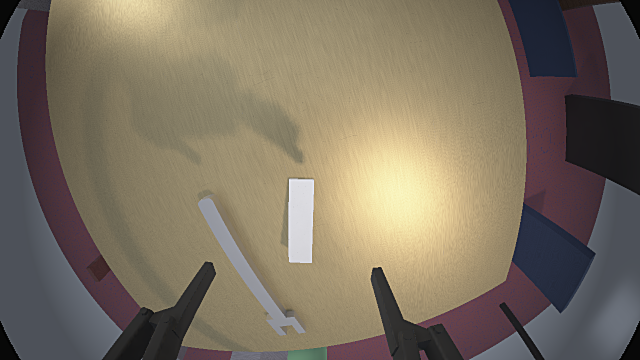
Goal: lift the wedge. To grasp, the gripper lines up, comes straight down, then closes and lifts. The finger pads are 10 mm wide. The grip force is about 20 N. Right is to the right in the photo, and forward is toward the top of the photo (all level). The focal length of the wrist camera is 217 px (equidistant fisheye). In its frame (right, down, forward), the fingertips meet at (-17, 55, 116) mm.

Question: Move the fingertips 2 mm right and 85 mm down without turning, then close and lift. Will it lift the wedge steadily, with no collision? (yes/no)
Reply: no
